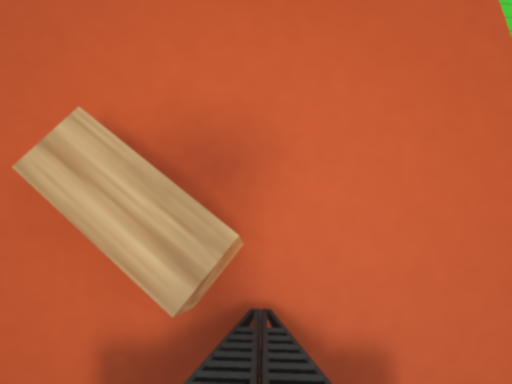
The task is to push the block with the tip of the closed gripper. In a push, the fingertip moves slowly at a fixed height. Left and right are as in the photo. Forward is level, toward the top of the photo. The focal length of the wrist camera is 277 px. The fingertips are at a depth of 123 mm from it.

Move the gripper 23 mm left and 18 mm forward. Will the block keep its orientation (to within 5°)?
Yes

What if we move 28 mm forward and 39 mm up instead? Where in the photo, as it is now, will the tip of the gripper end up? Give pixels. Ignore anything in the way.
(260, 238)

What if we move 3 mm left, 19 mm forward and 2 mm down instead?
(254, 267)

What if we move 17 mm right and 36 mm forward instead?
(295, 231)
